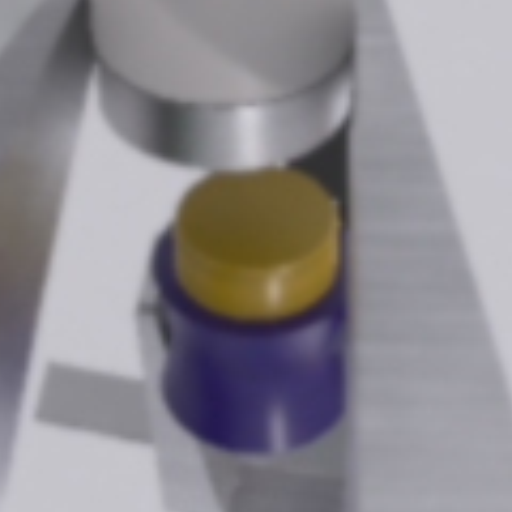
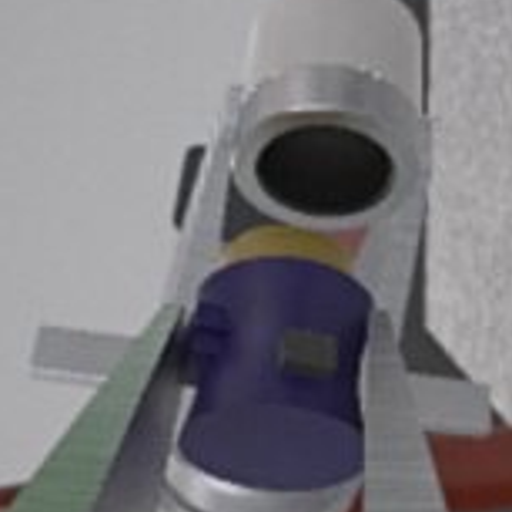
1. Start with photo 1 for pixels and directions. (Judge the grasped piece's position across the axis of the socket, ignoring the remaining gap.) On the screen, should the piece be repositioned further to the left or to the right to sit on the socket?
It should be repositioned further to the left.
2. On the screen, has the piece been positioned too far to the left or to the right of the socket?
It has been positioned too far to the right.
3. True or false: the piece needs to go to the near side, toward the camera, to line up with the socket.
False
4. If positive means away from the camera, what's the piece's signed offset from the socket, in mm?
-3.7 mm
